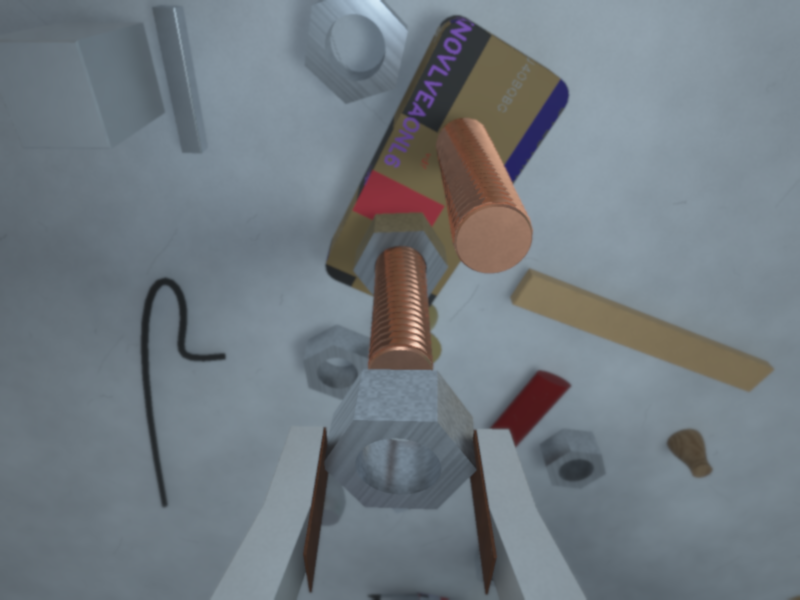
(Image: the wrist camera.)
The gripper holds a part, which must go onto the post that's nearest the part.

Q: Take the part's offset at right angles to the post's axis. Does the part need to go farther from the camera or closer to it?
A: Farther from the camera, by 0.8 mm.
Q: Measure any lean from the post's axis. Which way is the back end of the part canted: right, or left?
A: It's canted left.
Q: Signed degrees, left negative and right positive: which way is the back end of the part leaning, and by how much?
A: -4°
